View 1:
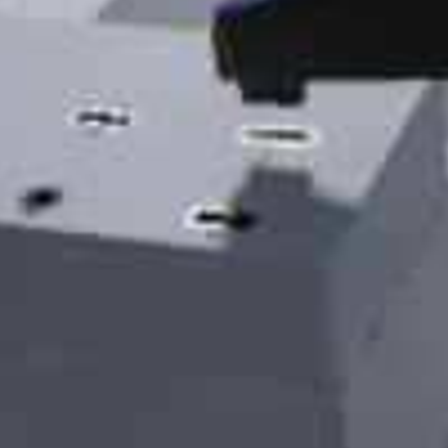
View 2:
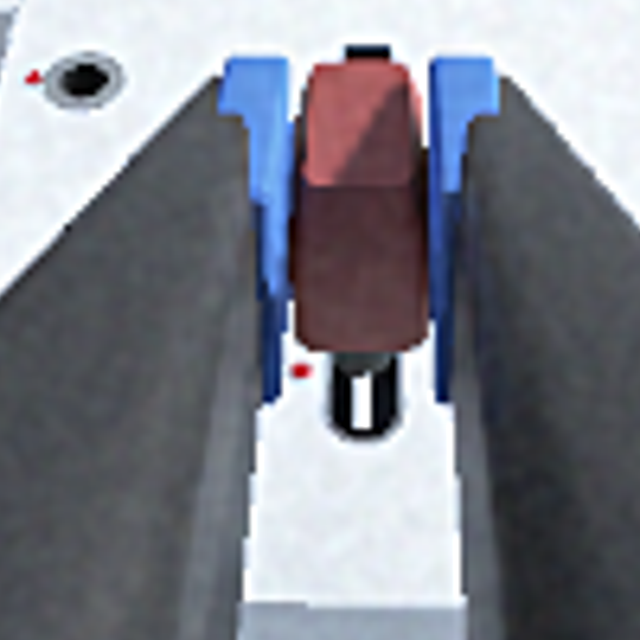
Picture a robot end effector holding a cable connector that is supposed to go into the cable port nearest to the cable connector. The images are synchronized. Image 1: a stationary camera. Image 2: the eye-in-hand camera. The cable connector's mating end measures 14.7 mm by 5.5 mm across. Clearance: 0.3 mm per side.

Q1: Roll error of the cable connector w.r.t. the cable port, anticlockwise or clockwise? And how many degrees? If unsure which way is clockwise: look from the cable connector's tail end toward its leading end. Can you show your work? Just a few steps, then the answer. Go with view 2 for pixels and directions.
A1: Across its leading end, its midline runs from [331, 314] to [392, 314]
Matched to the cable port, that would run from [331, 314] to [392, 314]
So it's rolled about 0°
Final answer: 0°
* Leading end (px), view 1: [274, 99]
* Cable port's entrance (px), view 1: [278, 136]
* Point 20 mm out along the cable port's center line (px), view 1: [269, 52]
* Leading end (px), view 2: [362, 314]
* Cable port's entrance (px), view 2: [363, 371]
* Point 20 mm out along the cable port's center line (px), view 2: [363, 233]
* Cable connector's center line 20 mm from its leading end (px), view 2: [359, 154]
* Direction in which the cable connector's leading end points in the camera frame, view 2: [0.00, 0.82, 0.58]
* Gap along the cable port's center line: 8.9 mm
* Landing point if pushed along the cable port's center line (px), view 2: [362, 372]
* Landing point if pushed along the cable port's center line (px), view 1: [278, 136]
